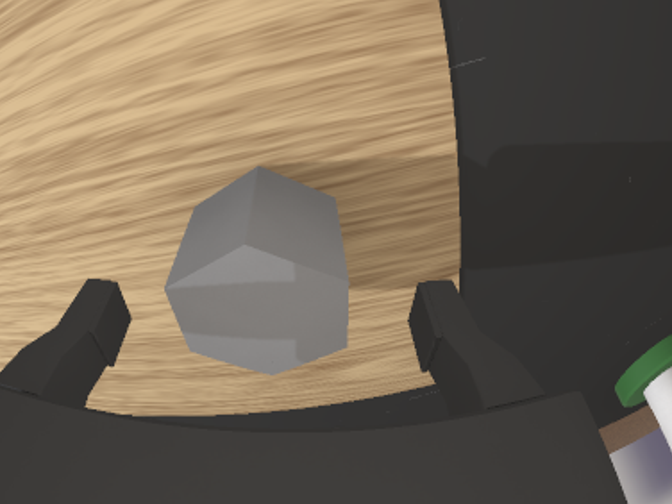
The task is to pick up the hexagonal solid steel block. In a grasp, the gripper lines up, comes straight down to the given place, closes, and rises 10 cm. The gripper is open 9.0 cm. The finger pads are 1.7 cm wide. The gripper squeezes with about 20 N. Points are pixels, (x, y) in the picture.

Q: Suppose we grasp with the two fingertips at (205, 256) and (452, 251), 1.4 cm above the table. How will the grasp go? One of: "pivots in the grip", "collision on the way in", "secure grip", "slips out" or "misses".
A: collision on the way in
